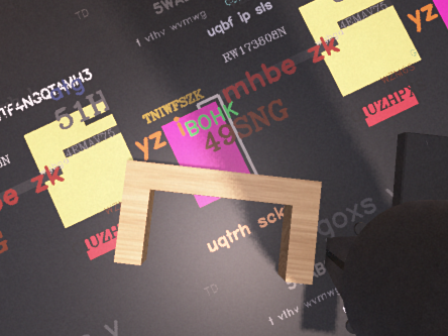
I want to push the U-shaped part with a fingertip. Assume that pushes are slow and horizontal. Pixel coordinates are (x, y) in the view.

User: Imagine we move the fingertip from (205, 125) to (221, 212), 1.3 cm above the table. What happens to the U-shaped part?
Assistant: It slides along with almost no turn.
